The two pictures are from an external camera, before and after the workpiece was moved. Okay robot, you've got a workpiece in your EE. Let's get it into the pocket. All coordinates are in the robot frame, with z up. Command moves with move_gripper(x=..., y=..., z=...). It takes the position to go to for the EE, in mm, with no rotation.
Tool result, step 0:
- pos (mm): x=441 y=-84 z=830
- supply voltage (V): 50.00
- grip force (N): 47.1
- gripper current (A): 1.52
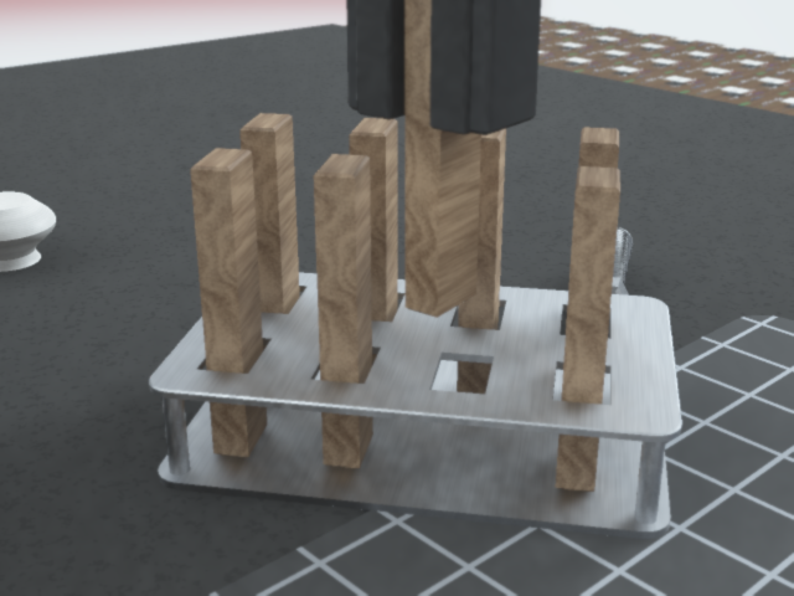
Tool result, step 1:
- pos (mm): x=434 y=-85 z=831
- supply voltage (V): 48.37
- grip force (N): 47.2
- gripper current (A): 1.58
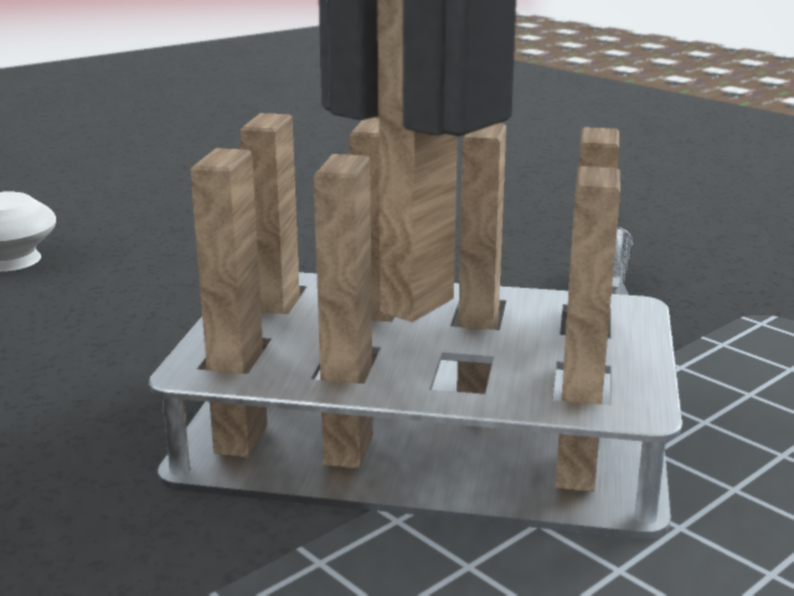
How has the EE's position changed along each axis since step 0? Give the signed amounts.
x=-7 y=-1 z=1
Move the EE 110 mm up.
move_gripper(x=434, y=-85, z=941)
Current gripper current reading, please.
1.58 A
